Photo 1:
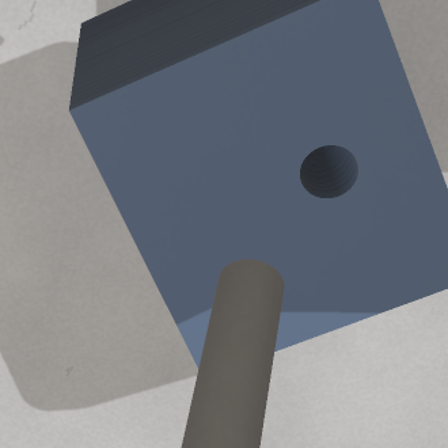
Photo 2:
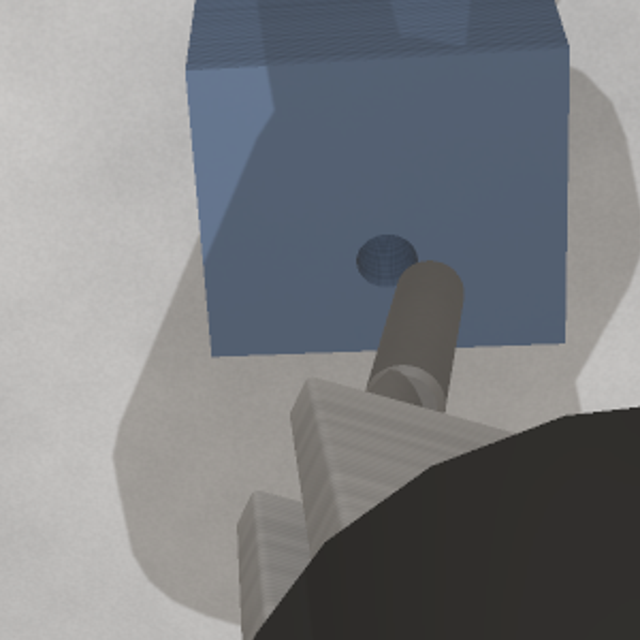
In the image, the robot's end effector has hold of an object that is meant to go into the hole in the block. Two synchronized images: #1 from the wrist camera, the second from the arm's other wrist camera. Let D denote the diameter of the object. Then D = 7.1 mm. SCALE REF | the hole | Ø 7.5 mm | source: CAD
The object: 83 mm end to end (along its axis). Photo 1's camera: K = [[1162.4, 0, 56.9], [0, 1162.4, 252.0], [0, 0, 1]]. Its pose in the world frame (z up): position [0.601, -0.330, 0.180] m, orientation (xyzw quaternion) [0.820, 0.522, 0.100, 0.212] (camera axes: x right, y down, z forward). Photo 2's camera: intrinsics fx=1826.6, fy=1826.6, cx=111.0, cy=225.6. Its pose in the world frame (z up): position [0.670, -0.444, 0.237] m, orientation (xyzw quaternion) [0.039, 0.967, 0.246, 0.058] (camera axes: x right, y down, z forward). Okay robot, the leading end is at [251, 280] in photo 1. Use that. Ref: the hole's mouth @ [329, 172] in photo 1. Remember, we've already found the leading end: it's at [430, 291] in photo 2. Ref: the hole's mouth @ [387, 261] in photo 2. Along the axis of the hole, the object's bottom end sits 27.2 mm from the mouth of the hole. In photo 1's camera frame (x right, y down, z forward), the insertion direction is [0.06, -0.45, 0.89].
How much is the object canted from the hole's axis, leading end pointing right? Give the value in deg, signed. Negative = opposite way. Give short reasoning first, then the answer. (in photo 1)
Leading end at [251, 280]
20 mm back along its center line: [227, 413]
If it were straight, that would be at [271, 381]
The difference has a component of 52.8 px left
At about 10.57 px/mm, that's 52.8 / 10.57 = 5.0 mm
Its rear end leans asin(5.0 / 20) = 14° that way, so its leading end points right
So: 14
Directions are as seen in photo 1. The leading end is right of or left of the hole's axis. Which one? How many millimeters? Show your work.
Leading end at [251, 280], hole at [329, 172]
Gap along the axis ≈ 27.2 mm
Pushed straight in, it lands at [232, 181]
Its miss has a component of 95.1 px left
Scale that way ≈ 7.88 px/mm
Offset = 95.1 / 7.88 = 12.1 mm
So: 12.1 mm left
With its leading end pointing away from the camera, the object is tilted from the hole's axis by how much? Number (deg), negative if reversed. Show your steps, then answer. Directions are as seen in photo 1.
Leading end at [251, 280]
20 mm back along its center line: [227, 413]
If it were straight, that would be at [271, 381]
The difference has a component of 25.0 px away from the camera
At about 8.83 px/mm, that's 25.0 / 8.83 = 2.8 mm
Its rear end leans asin(2.8 / 20) = 8° that way, so its leading end points towards the camera
So: -8
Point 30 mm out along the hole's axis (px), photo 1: [371, 283]
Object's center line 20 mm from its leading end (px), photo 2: [417, 347]
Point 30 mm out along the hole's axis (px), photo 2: [397, 398]
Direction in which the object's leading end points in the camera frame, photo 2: [0.23, -0.23, 0.95]
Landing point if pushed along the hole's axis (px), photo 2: [416, 174]
